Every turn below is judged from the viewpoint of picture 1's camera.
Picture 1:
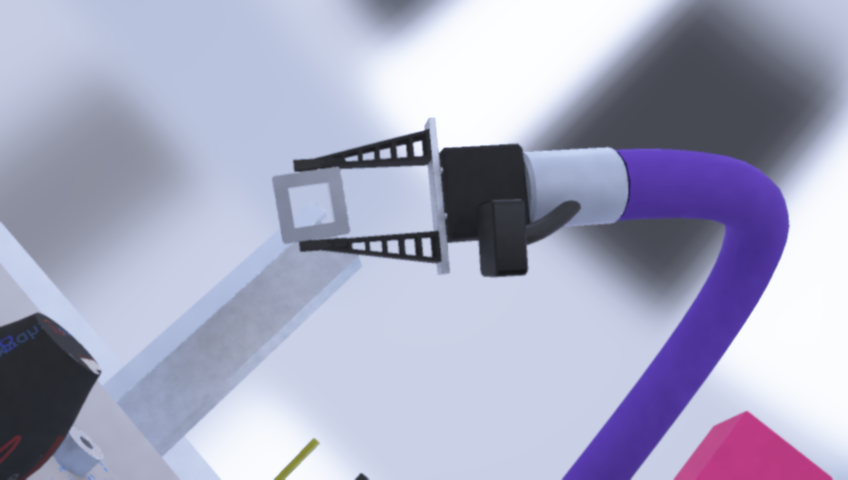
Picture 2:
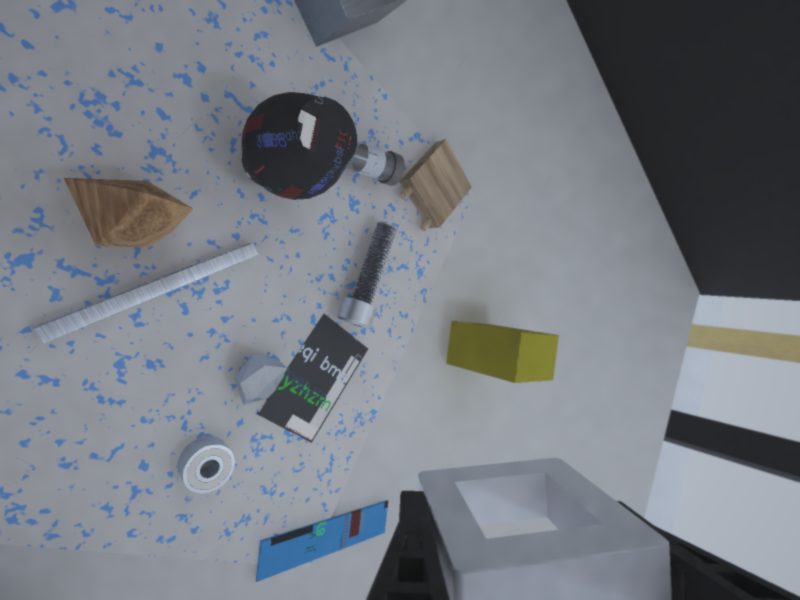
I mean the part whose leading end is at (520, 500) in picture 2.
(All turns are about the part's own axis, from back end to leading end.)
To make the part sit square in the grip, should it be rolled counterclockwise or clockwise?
clockwise

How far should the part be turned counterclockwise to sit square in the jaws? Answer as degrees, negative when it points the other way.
-6
